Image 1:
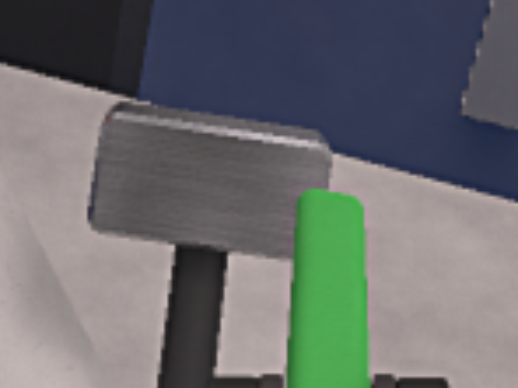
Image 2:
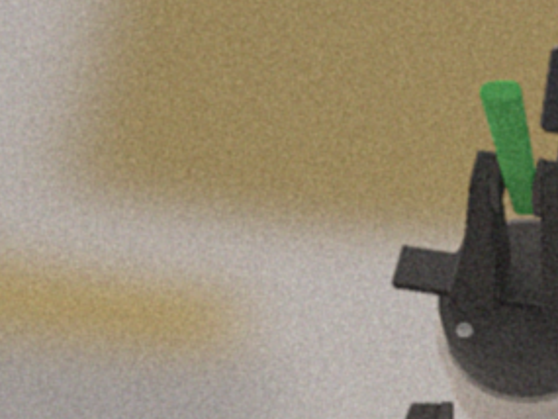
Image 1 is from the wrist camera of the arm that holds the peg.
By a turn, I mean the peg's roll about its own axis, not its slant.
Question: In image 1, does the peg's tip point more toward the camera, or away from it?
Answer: Away
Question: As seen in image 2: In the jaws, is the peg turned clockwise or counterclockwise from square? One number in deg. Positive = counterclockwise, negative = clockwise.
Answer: 11
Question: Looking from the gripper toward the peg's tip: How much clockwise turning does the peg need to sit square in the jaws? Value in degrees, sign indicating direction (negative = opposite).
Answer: -11
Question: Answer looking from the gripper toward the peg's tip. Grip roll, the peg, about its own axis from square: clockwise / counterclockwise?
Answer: Clockwise
